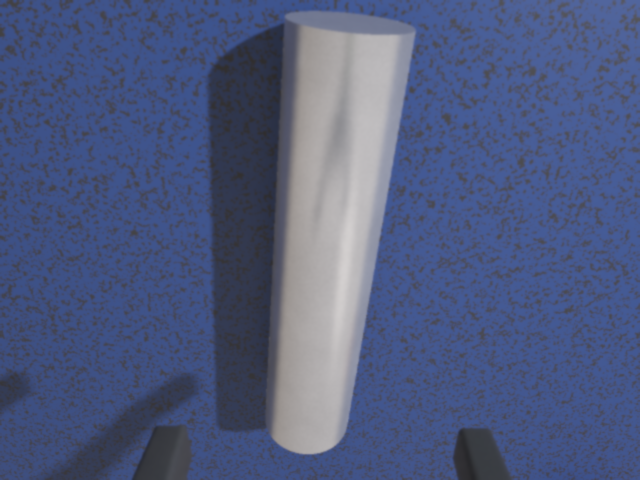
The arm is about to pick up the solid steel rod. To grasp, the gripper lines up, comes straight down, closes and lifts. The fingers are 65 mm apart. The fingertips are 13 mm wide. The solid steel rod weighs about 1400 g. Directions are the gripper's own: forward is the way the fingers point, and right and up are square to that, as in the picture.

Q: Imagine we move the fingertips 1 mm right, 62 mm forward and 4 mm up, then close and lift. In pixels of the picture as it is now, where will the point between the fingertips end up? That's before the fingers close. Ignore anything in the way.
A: (324, 282)

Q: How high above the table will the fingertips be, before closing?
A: 31 mm

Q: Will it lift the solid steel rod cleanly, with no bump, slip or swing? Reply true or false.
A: false

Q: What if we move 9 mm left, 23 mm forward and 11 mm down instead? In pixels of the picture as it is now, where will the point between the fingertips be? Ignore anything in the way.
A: (290, 401)

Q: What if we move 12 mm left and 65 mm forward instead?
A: (288, 285)
